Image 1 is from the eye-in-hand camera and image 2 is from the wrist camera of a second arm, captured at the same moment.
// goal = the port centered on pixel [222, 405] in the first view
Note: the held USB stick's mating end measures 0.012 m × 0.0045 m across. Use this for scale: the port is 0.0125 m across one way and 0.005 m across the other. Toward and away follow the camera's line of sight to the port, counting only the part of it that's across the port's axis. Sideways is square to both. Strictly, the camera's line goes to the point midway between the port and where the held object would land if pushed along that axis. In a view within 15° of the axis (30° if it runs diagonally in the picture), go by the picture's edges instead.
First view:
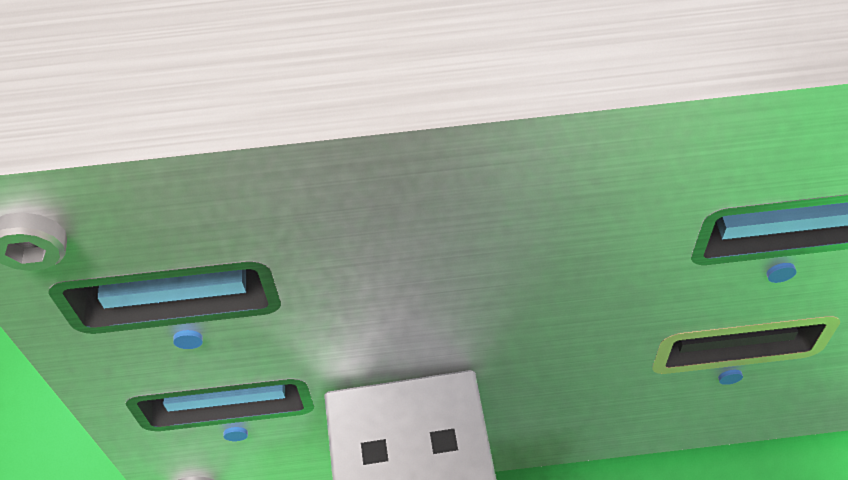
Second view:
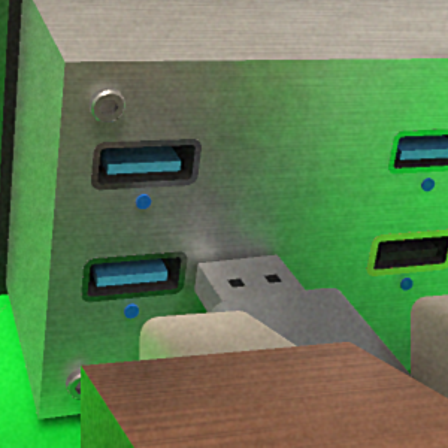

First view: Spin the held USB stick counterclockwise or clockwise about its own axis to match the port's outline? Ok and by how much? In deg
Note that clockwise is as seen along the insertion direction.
0 degrees

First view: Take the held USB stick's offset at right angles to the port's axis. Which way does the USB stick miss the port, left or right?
right

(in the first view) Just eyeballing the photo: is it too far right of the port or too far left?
It's too far right.

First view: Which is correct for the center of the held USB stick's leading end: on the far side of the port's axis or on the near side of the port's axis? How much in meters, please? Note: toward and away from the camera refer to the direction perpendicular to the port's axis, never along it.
0.001 m to the near side

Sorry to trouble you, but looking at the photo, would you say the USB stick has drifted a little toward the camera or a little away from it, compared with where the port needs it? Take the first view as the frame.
toward

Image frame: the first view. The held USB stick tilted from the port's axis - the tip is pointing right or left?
left

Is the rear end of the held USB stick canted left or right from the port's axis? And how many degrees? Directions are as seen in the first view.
2 degrees right
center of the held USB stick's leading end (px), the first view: [401, 392]
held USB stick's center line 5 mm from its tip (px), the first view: [409, 449]
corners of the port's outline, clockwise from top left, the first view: [135, 401], [295, 382], [304, 409], [152, 427]
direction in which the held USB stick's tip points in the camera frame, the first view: [-0.15, -0.81, 0.57]
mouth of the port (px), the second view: [134, 276]
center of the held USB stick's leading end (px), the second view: [236, 272]
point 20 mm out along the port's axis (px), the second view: [179, 374]
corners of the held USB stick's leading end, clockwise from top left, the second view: [197, 262], [277, 253], [273, 281], [193, 291]
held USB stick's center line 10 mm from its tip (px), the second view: [265, 314]
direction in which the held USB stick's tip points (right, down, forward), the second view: [-0.36, -0.34, 0.87]
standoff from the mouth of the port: 0.000 m
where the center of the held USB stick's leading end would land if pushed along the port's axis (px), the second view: [235, 270]
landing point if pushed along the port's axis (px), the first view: [400, 387]
